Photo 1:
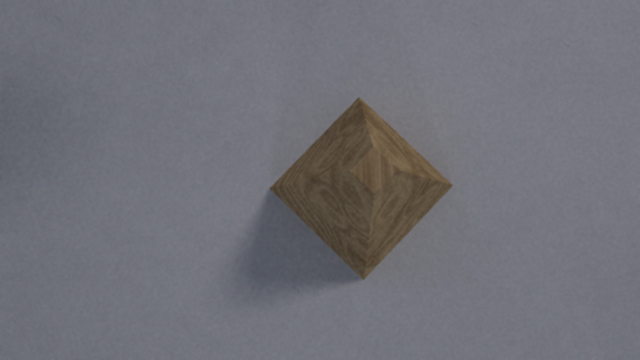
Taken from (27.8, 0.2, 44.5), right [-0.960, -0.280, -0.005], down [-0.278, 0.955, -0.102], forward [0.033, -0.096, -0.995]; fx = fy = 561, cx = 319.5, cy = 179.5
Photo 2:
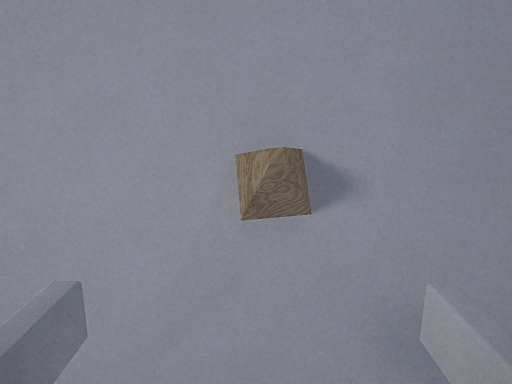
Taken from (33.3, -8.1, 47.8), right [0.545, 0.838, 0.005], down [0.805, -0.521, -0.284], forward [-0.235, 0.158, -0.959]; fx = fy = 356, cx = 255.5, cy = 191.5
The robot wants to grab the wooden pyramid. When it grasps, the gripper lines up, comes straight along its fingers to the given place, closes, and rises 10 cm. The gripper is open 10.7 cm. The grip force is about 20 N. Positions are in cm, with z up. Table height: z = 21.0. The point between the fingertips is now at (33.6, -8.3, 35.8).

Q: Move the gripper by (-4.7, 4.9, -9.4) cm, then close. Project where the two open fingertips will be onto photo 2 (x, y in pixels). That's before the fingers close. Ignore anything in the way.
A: (192, 193) and (363, 194)

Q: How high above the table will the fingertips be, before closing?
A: 5.4 cm

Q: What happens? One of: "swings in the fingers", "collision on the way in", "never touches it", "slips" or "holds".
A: never touches it

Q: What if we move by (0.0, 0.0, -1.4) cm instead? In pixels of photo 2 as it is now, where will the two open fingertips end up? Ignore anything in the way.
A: (104, 307) and (403, 309)

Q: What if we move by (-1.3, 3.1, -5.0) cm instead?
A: (180, 243) and (405, 245)

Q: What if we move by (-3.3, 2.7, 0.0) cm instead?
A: (117, 182) and (419, 185)

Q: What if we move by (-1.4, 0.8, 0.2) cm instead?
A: (88, 255) and (414, 257)
